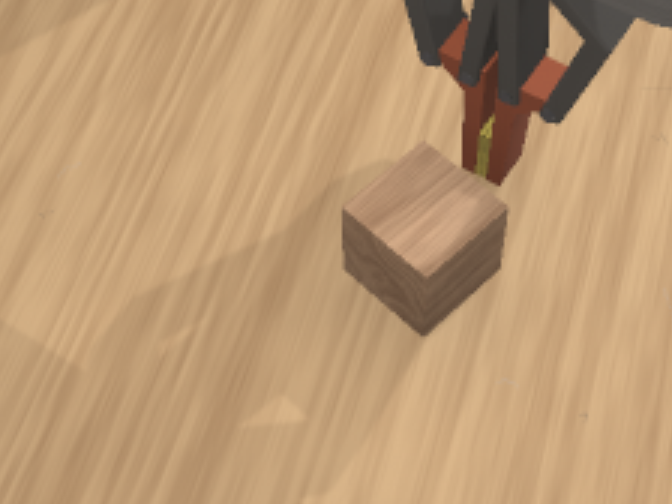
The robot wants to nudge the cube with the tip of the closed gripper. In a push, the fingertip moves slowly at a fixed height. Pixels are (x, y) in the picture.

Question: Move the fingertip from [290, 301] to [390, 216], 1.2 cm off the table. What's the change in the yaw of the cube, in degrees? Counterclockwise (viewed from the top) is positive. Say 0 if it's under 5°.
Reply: -44
